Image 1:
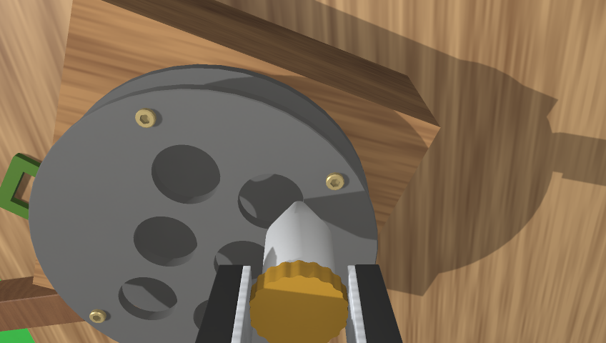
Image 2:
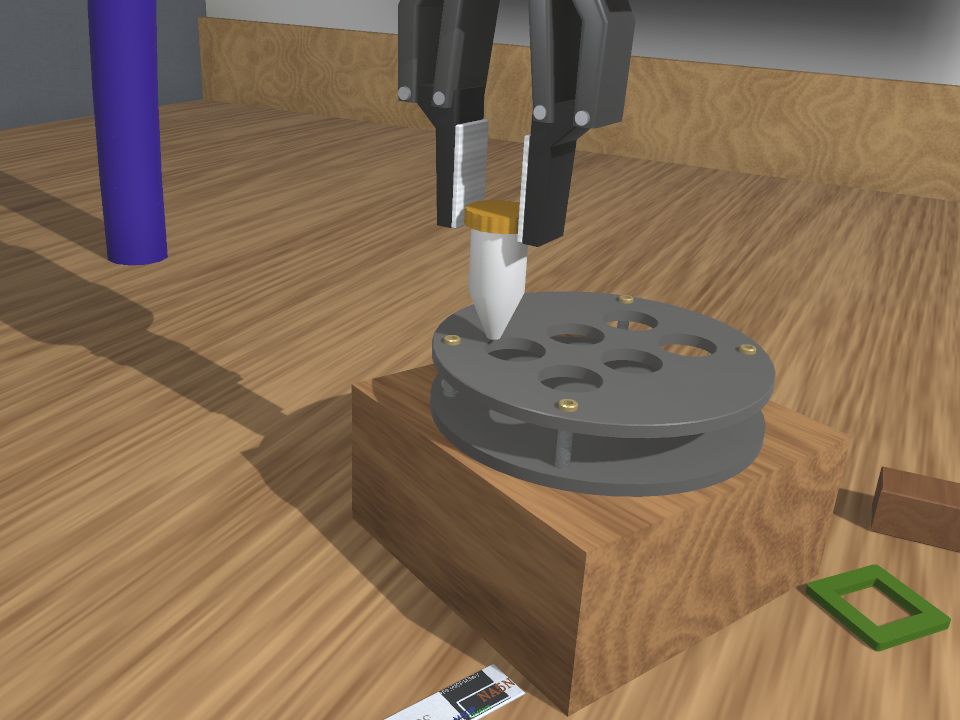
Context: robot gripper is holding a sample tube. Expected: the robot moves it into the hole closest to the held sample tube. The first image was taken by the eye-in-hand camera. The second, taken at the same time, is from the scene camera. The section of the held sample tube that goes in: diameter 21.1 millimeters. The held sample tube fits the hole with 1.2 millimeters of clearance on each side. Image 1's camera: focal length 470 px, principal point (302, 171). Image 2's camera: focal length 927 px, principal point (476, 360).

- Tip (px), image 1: (299, 207)
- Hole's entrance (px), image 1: (270, 202)
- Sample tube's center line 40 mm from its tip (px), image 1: (298, 287)
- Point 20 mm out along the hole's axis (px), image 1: (267, 236)
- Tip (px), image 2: (493, 337)
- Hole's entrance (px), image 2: (515, 349)
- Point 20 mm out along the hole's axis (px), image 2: (518, 299)
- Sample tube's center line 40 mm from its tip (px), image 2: (499, 235)
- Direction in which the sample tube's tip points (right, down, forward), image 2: [-0.05, 0.92, 0.40]
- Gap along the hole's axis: 2.2 mm
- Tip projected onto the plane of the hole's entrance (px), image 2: (493, 342)
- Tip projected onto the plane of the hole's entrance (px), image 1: (299, 203)

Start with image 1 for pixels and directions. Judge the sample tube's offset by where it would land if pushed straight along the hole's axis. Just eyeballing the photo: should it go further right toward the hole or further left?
It should go further left.

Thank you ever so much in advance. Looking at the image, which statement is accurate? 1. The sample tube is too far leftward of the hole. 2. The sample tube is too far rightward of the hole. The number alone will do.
2
